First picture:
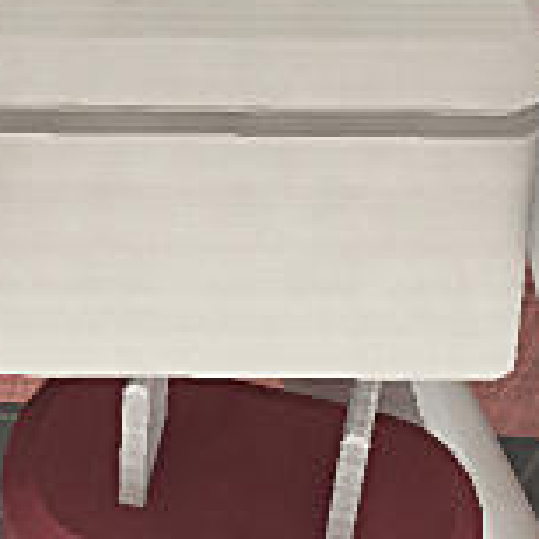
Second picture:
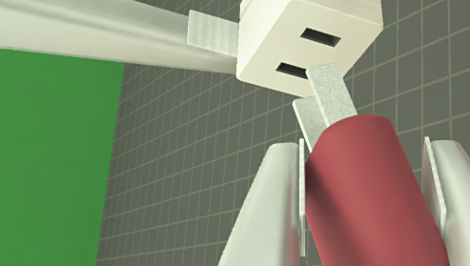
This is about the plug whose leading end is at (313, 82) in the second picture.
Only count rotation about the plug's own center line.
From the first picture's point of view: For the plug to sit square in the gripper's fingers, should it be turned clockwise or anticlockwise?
Clockwise
